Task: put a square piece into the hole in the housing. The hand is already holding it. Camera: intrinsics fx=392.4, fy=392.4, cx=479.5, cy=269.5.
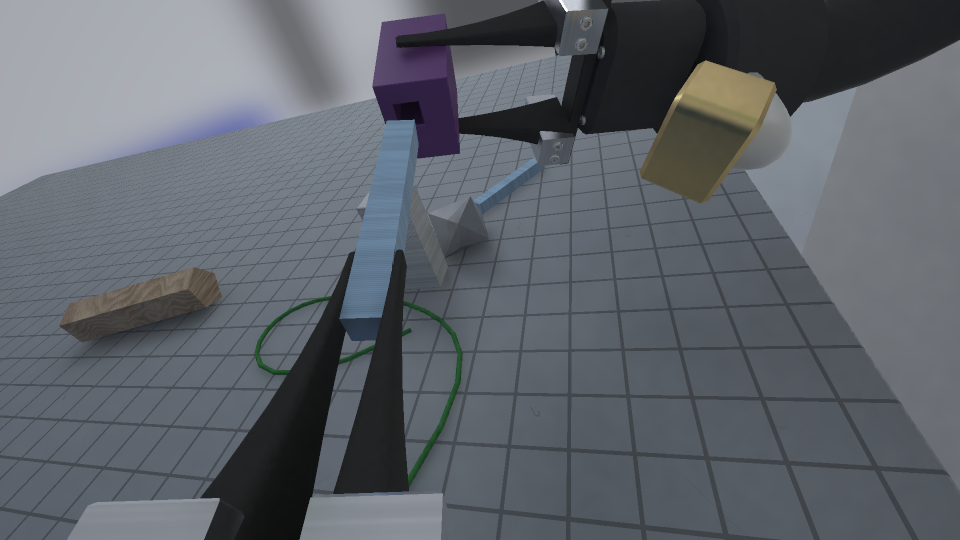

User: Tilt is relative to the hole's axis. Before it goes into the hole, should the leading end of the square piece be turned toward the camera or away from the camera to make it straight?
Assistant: toward

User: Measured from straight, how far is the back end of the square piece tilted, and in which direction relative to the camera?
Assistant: 6.0°, toward the camera

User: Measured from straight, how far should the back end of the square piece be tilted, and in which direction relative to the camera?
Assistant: 6.0°, away from the camera

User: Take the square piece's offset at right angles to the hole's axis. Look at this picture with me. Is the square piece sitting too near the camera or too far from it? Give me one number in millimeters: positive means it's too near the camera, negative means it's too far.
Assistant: +4.1 mm

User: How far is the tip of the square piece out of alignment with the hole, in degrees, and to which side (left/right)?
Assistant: 3.4 degrees, right

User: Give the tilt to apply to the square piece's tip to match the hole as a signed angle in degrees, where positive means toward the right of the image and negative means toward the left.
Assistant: -3.4°

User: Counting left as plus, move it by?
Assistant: -1.8 mm

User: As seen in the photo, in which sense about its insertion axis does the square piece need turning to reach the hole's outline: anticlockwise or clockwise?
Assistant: anticlockwise

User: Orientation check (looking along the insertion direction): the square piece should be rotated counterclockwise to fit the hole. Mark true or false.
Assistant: True

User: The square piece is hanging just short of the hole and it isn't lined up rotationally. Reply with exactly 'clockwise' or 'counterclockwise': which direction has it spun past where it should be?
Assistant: clockwise
